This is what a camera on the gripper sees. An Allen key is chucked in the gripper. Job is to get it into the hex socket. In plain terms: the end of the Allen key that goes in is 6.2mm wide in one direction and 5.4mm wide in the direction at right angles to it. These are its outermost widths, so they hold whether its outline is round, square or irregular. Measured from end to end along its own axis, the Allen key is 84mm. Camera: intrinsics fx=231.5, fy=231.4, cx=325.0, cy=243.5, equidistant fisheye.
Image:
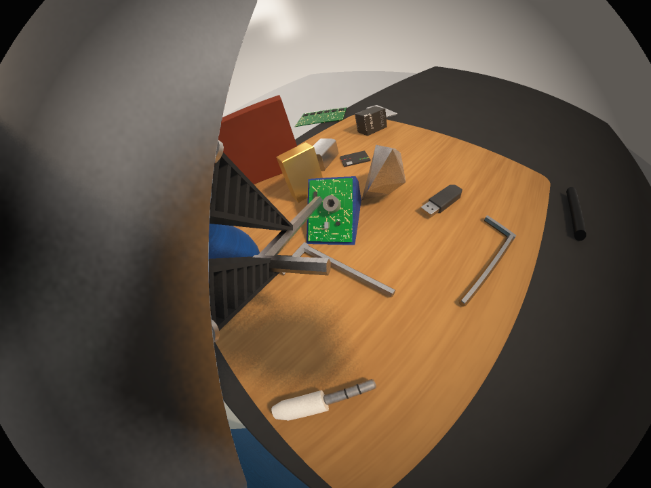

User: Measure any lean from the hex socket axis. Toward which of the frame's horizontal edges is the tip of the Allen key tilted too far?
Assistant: Toward the top edge
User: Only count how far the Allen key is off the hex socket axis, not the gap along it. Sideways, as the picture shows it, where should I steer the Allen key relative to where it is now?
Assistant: Further right
